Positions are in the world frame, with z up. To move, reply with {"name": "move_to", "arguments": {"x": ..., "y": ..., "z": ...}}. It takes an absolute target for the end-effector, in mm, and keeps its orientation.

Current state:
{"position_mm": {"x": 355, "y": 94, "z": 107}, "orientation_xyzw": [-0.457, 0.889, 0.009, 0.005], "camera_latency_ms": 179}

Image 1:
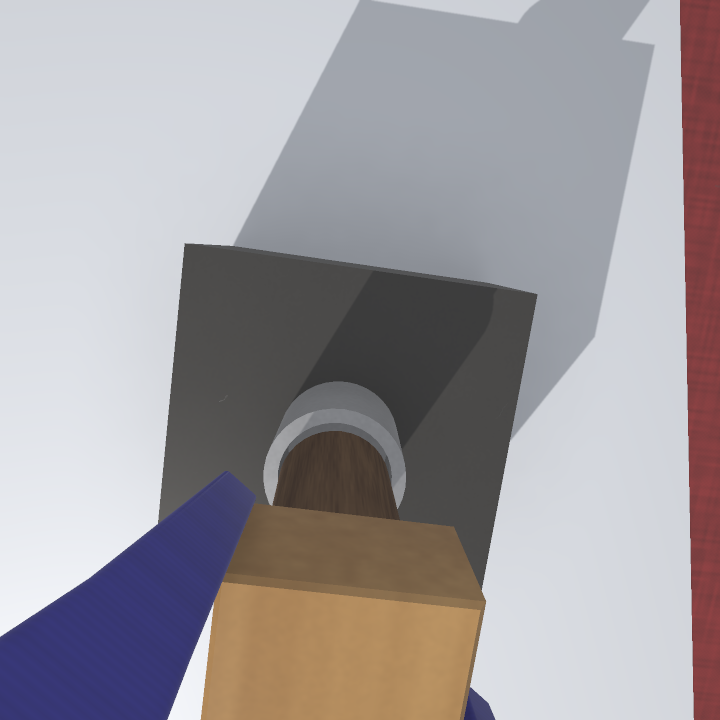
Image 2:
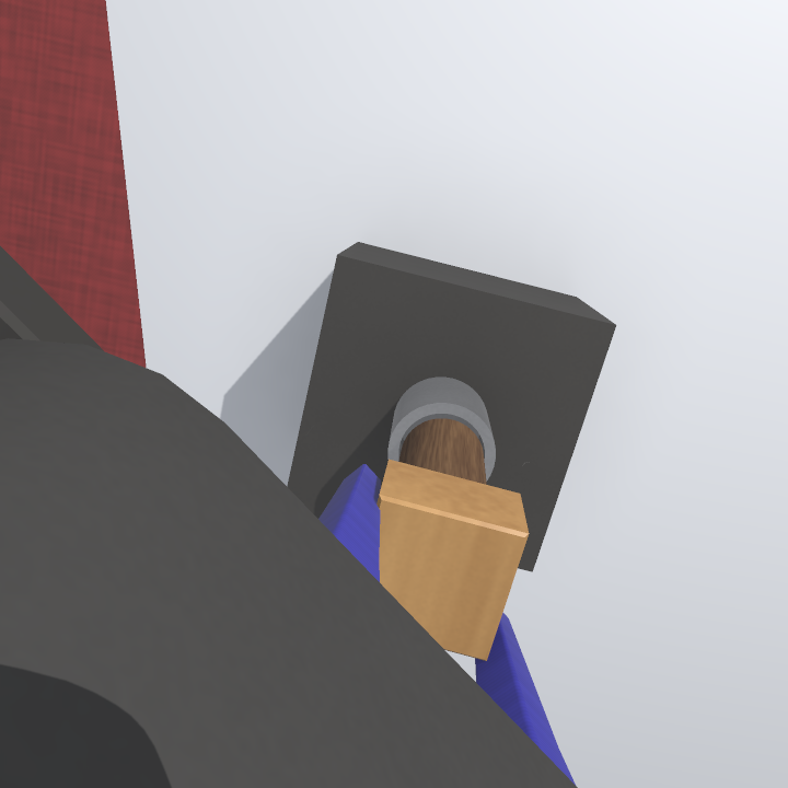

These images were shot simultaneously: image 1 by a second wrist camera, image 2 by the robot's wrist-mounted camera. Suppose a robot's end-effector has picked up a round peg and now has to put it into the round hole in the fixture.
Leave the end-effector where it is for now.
{"name": "move_to", "arguments": {"x": 355, "y": 94, "z": 107}}
